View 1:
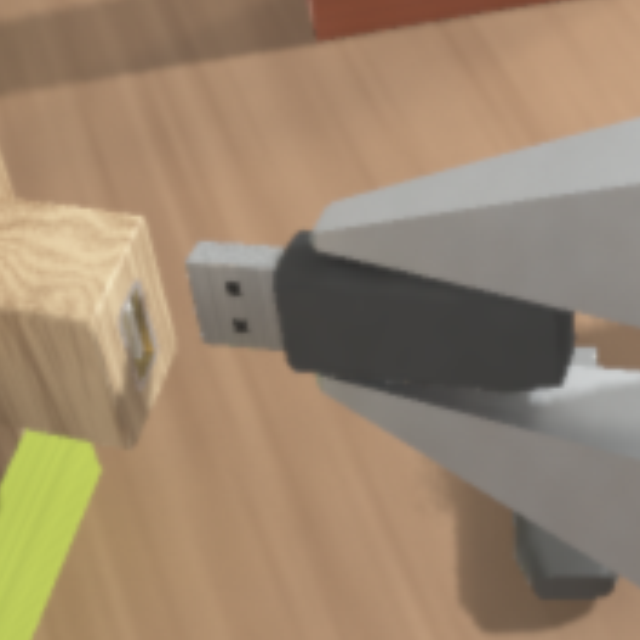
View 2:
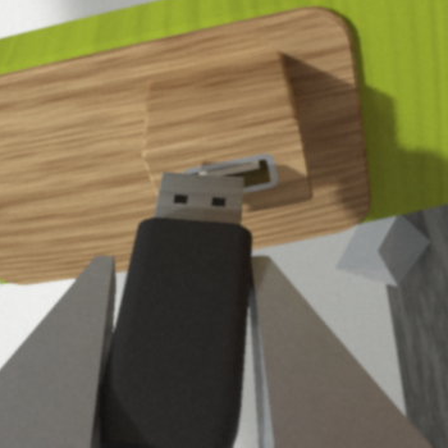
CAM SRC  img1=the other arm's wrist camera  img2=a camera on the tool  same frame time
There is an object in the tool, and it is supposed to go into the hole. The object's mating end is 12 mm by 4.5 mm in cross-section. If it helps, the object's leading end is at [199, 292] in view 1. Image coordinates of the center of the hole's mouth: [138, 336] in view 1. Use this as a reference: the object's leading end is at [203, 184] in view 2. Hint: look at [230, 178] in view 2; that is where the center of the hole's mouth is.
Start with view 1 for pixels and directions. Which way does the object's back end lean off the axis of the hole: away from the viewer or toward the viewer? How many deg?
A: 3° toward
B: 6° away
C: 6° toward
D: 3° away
C

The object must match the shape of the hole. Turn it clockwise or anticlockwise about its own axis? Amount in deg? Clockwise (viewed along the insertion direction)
14° anticlockwise

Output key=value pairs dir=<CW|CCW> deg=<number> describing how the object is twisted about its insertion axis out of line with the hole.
dir=CW deg=14

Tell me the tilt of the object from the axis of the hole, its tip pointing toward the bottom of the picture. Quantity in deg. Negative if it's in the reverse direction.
4

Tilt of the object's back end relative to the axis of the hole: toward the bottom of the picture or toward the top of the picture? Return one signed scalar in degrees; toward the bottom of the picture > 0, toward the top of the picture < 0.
-4
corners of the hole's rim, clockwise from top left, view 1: [136, 286], [154, 353], [140, 385], [121, 319]
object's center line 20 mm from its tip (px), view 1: [358, 306]
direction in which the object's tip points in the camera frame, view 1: [-0.96, -0.10, 0.27]
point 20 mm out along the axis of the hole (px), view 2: [238, 271]
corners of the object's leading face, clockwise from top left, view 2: [162, 170], [244, 176], [243, 198], [163, 192]
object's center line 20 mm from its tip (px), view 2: [188, 290]
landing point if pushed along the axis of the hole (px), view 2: [202, 157]
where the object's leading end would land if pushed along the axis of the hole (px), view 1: [148, 284]

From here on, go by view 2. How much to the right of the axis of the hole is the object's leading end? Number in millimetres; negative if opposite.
-4.2

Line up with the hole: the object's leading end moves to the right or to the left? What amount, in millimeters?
4.2 mm right
